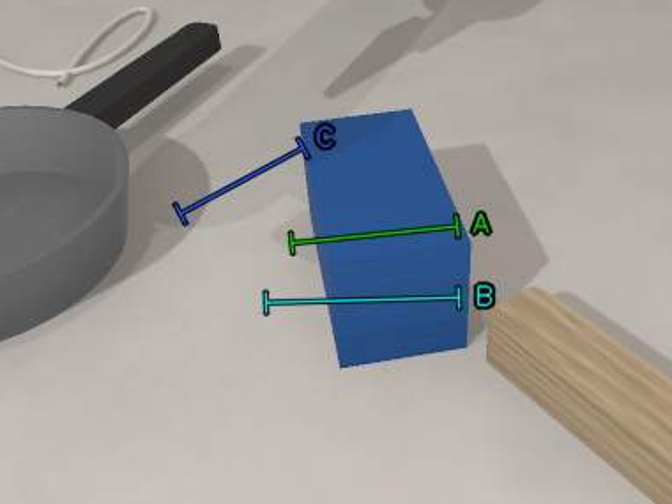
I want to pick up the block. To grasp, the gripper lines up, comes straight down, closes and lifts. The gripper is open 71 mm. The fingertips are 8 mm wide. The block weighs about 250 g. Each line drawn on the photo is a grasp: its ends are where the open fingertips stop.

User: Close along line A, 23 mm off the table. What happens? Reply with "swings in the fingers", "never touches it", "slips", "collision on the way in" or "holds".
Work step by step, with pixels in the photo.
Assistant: Open fingertips: (291, 243) and (457, 226)
Way in: clear.
The fingers overlap it by 31 mm from their tips.
Width at the pads: 51 mm
Once gripped, the pads press on it head-on.
Weight: about 250 g
Center of mass: (378, 229), 2 mm horizontally from the middle of where it's gripped
The pads can hold that.
Answer: holds
